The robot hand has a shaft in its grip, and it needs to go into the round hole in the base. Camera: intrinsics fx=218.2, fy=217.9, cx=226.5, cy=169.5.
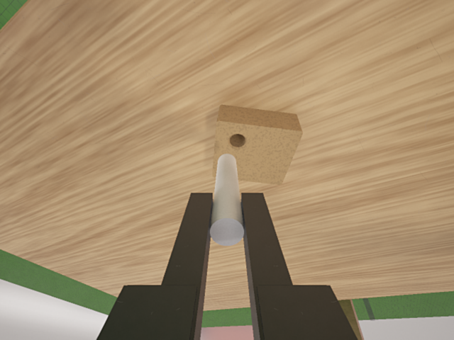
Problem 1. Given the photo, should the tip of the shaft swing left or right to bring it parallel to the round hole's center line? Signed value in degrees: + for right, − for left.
3
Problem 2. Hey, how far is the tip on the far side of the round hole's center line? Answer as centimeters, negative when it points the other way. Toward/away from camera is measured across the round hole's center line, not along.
-0.73
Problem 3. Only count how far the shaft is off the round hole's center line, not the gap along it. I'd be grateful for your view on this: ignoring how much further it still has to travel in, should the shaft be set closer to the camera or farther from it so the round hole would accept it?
farther
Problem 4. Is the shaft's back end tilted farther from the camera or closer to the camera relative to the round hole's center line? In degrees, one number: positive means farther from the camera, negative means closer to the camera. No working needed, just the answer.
-22
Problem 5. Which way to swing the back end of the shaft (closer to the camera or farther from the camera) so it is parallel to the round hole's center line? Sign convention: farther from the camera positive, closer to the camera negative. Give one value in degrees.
22
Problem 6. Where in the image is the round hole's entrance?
[237, 141]
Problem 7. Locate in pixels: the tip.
[226, 162]
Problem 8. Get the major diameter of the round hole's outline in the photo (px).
16 px
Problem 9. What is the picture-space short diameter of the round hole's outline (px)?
13 px
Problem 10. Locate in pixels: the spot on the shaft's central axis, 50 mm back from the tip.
[226, 187]
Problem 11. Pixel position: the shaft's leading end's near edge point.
[227, 153]
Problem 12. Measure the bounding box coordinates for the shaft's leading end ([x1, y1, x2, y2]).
[217, 153, 236, 170]
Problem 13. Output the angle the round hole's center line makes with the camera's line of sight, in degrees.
36°
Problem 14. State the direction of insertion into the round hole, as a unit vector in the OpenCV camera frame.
[0.06, -0.69, 0.72]
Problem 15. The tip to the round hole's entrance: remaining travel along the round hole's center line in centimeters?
4.21 cm
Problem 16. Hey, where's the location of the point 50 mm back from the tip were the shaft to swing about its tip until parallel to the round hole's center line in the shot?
[222, 207]
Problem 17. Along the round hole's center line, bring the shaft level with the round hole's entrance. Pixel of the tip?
[229, 135]
